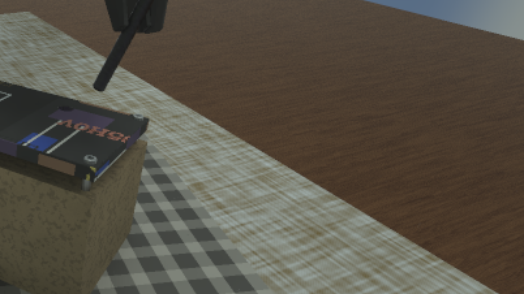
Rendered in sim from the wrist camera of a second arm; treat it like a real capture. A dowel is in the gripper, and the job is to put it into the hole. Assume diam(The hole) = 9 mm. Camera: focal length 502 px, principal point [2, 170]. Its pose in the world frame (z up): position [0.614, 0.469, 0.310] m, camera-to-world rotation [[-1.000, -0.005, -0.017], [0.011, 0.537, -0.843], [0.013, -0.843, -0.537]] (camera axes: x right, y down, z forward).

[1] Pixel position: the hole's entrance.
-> [66, 108]
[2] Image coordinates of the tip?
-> [97, 89]
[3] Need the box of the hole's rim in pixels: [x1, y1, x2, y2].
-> [58, 105, 73, 111]
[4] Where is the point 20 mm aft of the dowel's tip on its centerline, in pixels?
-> [116, 54]
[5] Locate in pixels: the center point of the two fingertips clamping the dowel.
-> [134, 29]
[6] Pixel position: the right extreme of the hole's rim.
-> [73, 109]
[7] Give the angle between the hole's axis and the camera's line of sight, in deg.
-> 70
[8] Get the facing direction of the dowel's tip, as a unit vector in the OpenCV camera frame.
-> [-0.40, 0.82, 0.42]
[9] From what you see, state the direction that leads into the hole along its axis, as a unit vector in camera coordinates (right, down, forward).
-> [-0.07, 0.88, 0.46]
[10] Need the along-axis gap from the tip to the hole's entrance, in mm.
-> 26.5
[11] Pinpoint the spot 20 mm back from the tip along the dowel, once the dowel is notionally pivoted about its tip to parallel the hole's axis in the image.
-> [103, 51]
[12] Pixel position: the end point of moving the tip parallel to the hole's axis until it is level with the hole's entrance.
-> [90, 136]
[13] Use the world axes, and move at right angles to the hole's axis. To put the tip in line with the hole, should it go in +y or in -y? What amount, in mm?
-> 41.0 mm -y
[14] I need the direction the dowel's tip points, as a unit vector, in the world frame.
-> [0.39, 0.08, -0.92]
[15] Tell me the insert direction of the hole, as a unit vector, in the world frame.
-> [0.05, 0.08, -0.99]
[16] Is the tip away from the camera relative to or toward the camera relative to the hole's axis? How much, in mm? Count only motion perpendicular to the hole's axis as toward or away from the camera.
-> Hard to tell from this view: somewhere between 47.0 mm toward and 36.0 mm toward. A closer look or another angle would help.
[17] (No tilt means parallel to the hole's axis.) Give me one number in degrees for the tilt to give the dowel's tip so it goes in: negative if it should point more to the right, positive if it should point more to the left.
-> -19°
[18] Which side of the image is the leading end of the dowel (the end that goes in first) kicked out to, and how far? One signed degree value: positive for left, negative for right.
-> 19°
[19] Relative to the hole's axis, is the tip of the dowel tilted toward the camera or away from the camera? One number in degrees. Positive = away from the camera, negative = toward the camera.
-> -4
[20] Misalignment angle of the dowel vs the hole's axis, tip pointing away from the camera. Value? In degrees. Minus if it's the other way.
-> -4
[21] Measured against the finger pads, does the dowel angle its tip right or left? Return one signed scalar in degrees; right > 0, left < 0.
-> -20
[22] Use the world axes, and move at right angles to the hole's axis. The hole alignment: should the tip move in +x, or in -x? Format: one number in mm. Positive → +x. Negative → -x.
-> +8.1
